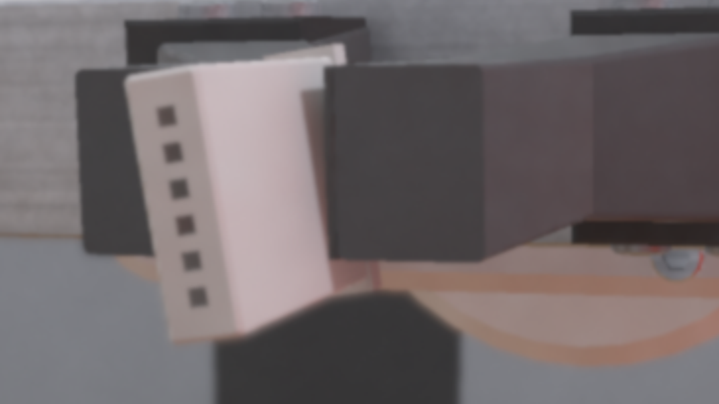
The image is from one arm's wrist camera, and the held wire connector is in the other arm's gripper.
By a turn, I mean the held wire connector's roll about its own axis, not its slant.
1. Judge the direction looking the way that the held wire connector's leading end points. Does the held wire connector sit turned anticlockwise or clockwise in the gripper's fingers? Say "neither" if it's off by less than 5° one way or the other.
clockwise

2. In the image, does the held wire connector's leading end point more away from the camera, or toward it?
toward

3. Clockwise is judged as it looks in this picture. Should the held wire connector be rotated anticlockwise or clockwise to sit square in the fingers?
clockwise

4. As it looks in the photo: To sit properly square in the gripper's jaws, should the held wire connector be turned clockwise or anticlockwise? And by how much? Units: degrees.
clockwise, 8°

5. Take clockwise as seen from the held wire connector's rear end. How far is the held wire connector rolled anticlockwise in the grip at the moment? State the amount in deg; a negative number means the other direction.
-8
